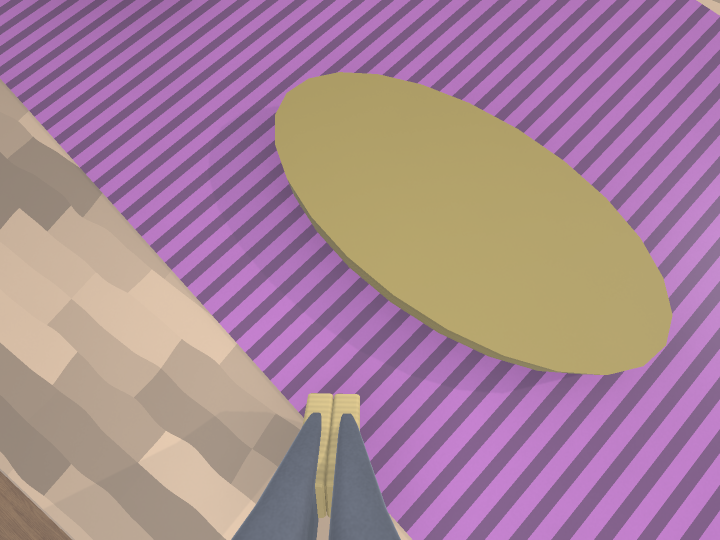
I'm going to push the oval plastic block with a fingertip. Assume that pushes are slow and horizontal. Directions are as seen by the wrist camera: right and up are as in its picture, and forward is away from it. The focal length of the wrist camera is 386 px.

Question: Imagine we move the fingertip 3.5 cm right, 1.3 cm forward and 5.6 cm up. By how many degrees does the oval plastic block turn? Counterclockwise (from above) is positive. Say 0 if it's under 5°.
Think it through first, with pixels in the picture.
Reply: The push goes from [334, 409] to [435, 238].
In the picture, it goes mostly up.
The center of mass is at [454, 215].
The push's line passes through the center of mass.
Pushing up, through the center of mass, slides it with almost no turn.
Answer: 0

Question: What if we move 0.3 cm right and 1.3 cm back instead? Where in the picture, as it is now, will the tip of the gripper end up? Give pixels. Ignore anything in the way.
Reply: [340, 425]

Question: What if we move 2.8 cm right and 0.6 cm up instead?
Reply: [423, 390]
